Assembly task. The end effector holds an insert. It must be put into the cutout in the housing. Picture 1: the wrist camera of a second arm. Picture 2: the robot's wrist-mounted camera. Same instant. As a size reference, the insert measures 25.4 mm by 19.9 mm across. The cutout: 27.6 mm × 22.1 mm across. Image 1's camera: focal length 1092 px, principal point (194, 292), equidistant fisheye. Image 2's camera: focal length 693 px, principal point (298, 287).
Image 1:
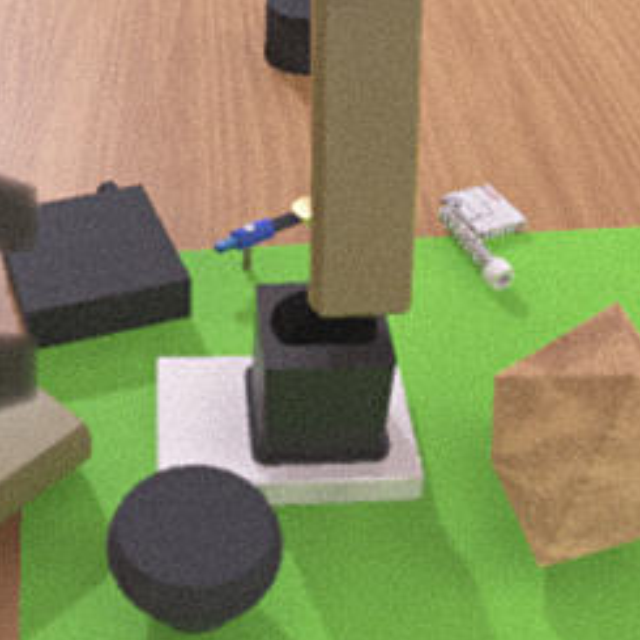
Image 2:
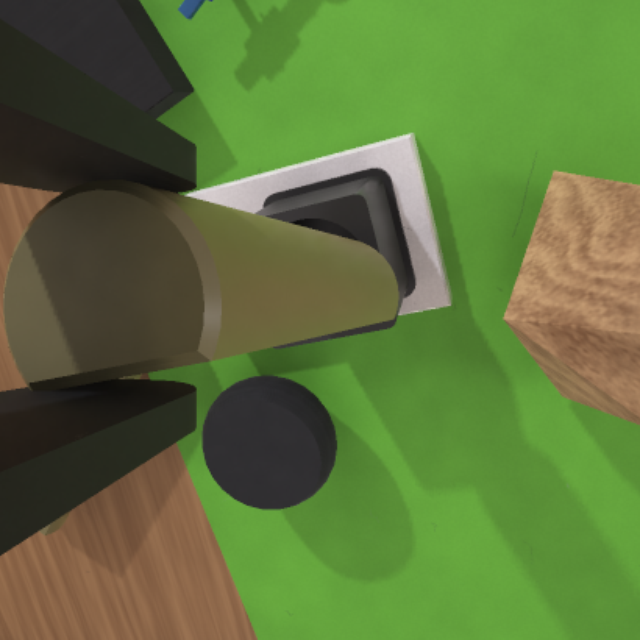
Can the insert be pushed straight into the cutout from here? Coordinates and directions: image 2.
No. Swing the insert's rear end 5° right and 16° down in the image, pivoting on its tip. Shift the insert 9 mm left and 2 mm up in the image. Then slide it straight in.
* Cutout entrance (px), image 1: (324, 323)
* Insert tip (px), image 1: (360, 306)
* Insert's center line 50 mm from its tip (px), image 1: (365, 104)
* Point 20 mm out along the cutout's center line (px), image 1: (330, 259)
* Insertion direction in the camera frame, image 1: [0.00, 0.77, 0.63]
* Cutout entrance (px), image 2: (314, 275)
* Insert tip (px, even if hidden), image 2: (343, 295)
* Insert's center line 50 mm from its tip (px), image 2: (260, 299)
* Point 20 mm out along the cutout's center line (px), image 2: (293, 300)
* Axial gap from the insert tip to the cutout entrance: 9 mm
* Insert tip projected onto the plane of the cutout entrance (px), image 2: (350, 284)
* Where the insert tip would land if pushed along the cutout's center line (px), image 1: (356, 333)
